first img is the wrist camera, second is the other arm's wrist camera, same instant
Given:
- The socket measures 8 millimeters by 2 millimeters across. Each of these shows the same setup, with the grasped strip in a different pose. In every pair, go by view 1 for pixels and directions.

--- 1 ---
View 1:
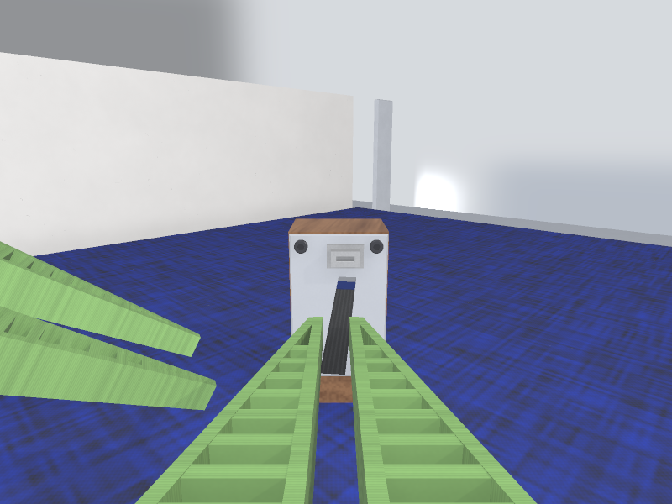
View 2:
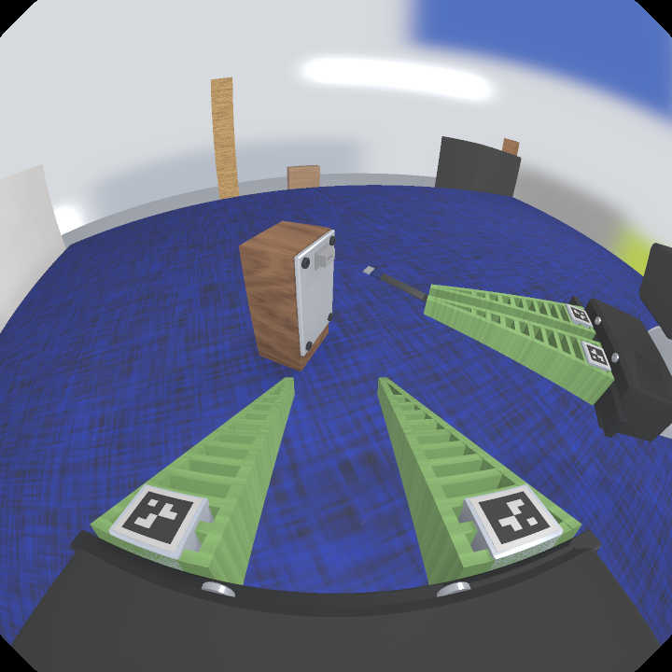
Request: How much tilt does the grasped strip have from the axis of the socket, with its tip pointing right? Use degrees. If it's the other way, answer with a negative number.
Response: +6

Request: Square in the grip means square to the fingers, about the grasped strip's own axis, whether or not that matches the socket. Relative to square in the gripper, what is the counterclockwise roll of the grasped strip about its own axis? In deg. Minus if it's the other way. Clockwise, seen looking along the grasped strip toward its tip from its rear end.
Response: 0

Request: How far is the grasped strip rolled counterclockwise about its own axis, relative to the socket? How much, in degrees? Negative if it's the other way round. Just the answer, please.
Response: 0

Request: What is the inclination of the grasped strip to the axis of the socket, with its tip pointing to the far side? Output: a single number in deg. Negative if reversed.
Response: -9

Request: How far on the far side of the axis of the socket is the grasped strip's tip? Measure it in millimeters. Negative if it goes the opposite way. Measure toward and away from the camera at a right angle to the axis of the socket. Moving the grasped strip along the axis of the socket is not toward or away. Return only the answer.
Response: +2.0
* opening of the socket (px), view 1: (345, 259)
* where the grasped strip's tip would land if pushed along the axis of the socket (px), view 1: (346, 263)

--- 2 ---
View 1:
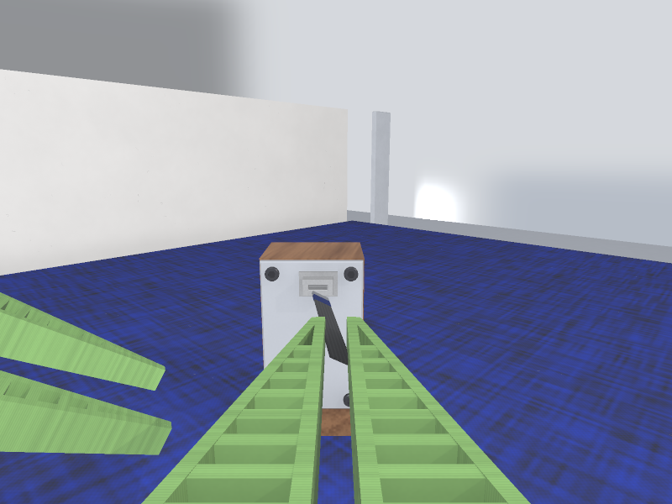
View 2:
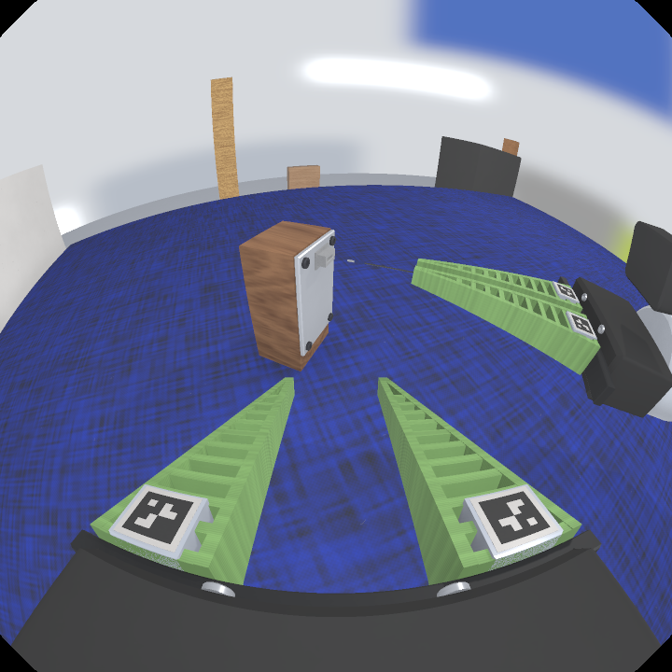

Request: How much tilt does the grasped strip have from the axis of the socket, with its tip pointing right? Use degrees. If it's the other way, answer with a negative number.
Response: -8

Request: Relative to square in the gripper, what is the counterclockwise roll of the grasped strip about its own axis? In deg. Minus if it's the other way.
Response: -28

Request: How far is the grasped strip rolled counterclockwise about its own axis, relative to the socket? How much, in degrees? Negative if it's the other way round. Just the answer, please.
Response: -28

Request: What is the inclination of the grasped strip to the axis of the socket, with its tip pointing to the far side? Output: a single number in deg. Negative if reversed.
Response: +1

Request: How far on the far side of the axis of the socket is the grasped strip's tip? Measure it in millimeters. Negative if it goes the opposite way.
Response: -0.3
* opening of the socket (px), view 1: (317, 287)
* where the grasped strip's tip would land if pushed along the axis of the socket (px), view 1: (320, 287)
